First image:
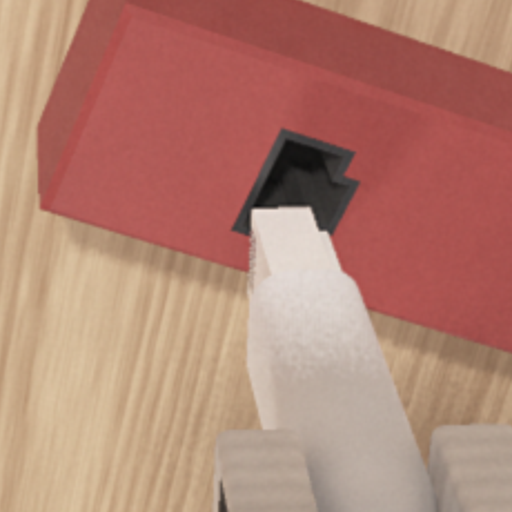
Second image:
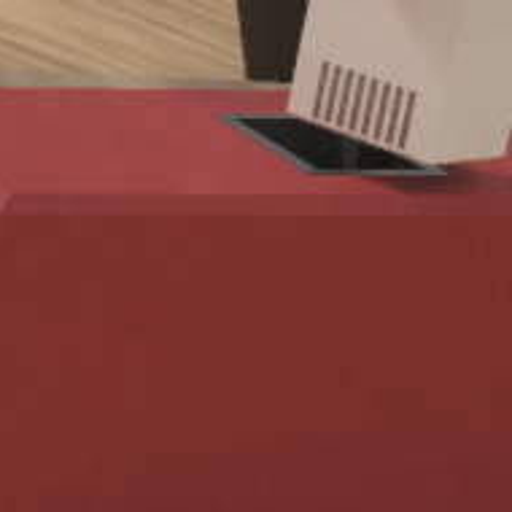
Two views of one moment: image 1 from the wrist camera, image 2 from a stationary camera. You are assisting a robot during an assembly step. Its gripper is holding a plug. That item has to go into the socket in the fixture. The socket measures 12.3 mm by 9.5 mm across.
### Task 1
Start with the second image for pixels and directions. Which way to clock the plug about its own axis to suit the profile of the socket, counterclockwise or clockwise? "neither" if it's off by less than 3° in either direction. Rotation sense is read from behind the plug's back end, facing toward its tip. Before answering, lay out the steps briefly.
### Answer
Across its tip, its midline runs from (323, 112) to (466, 163)
Matched to the socket, that would run from (351, 111) to (437, 163)
So it's rolled about 21° counterclockwise
Answer: Clockwise
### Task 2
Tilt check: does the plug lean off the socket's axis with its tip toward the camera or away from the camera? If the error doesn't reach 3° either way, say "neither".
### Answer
neither
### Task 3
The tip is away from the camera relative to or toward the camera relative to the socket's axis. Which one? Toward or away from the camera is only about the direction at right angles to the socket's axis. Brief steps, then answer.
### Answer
The second image: tip at (393, 137), socket at (328, 144)
The first image: tip at (277, 249), socket at (292, 191)
Let g be the gap along the axis, d the offset away from the second image's camera, and s the offset to the right in the second image
s ≈ 3.8 mm
In the second image it looks 0.9 mm out along the axis: 0.97 g + 0.23 d = 0.9
In the first image it looks -3.7 mm across the axis (right is positive): 0.93 d + 0.38 s = -3.7
Solving: g = 2.2 mm, d = -5.5 mm
Answer: Toward
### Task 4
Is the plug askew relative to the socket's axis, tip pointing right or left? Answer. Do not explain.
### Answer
Left
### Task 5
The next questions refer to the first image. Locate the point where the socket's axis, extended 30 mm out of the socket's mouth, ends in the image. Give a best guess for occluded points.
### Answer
(341, 342)
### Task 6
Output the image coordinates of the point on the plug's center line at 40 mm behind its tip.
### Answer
(350, 484)
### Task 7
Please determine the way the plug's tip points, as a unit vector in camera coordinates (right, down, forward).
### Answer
[-0.05, -0.50, 0.86]
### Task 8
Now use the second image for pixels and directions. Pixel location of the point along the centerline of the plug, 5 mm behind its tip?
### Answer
(410, 57)
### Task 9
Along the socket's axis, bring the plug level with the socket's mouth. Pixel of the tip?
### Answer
(386, 173)
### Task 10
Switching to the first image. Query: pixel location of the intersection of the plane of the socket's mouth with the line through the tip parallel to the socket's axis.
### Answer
(274, 239)
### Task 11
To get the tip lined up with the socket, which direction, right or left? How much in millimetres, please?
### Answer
Right, 3.6 mm
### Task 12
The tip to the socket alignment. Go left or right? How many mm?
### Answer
Right, 3.6 mm
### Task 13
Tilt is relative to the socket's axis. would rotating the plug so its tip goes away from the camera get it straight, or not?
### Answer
yes
